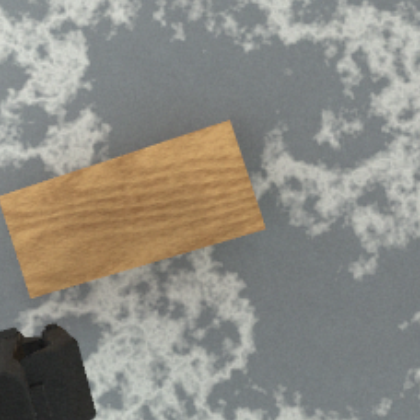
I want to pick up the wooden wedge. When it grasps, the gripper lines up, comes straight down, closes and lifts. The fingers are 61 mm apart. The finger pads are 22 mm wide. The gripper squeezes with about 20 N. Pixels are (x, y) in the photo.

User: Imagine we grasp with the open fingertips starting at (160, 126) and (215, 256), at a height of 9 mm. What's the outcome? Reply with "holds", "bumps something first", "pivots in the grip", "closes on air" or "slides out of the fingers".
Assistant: holds
